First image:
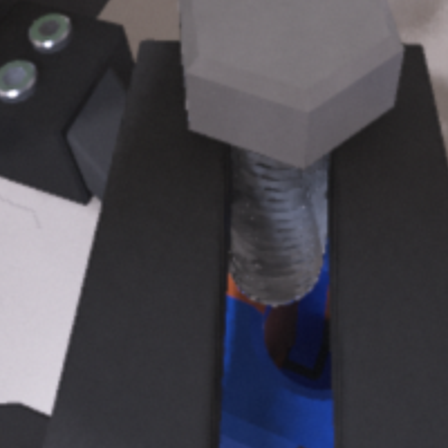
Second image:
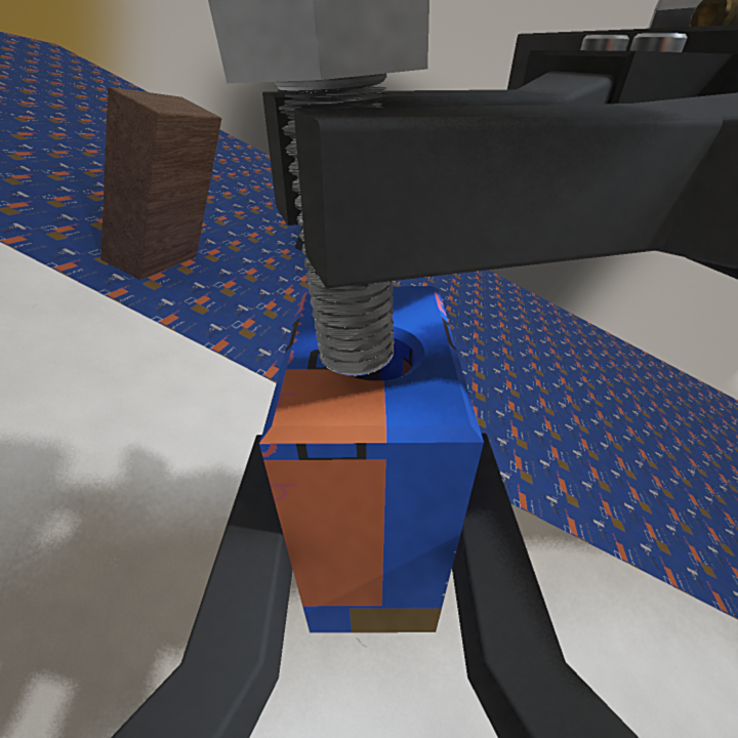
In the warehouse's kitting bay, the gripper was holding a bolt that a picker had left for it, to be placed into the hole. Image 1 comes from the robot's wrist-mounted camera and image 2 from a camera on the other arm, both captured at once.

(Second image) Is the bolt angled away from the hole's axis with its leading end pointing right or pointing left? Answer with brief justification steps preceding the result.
Leading end at (357, 353)
20 mm back along its center line: (336, 138)
If it were straight, that would be at (350, 137)
The difference has a component of 13.2 px left
At about 13.35 px/mm, that's 13.2 / 13.35 = 1.0 mm
Its rear end leans asin(1.0 / 20) = 3° that way, so its leading end points right
Final answer: right
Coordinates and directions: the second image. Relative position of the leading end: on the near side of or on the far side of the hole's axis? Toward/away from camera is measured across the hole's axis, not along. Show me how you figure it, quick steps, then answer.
The second image: leading end at (357, 353), hole at (376, 350)
The first image: leading end at (274, 259), hole at (321, 322)
Let g be the gap along the axis, d the offset away from the second image's camera, and s the offset to the right in the second image
s ≈ -2.2 mm
In the second image it looks -0.4 mm out along the axis: 0.81 g + 0.58 d + 0.02 s = -0.4
In the first image it looks -4.3 mm across the axis (right is positive): 0.98 d - 0.2 s = -4.3
Solving: g = 3.0 mm, d = -4.8 mm
Final answer: near side
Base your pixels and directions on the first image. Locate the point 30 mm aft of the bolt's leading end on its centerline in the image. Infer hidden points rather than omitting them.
(286, 4)
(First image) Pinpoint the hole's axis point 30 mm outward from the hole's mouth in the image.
(345, 108)
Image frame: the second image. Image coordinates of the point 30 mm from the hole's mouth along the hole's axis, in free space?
(377, 18)
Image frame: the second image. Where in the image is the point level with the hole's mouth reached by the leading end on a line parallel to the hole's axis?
(357, 375)
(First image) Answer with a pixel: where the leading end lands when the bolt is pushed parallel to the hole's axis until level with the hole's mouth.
(274, 276)
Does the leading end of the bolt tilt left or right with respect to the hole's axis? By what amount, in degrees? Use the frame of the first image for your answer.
left, 1°
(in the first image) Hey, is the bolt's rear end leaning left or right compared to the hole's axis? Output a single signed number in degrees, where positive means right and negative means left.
+1
